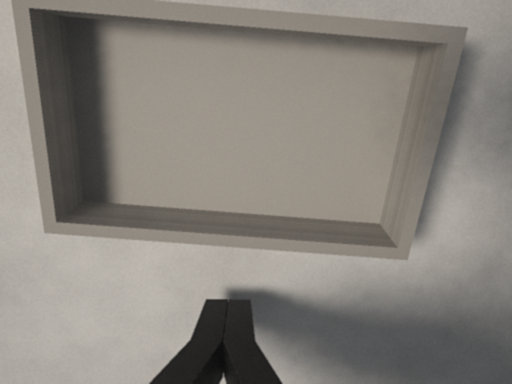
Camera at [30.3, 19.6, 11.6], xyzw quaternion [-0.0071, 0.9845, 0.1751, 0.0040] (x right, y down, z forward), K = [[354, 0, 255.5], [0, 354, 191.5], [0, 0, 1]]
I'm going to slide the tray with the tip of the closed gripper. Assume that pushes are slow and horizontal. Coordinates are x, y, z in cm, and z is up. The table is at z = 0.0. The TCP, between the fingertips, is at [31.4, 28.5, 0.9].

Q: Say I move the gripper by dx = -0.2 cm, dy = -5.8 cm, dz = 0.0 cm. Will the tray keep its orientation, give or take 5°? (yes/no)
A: yes
